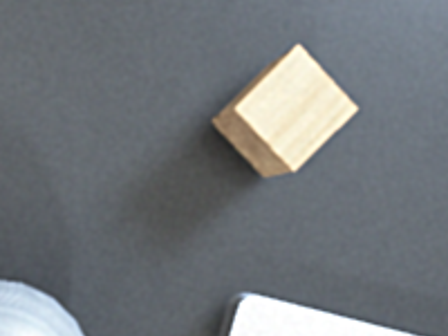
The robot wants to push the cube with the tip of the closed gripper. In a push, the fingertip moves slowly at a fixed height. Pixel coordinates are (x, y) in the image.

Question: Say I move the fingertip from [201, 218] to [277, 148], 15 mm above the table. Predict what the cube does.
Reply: It slides, and turns counterclockwise by about 25° (seen from above).
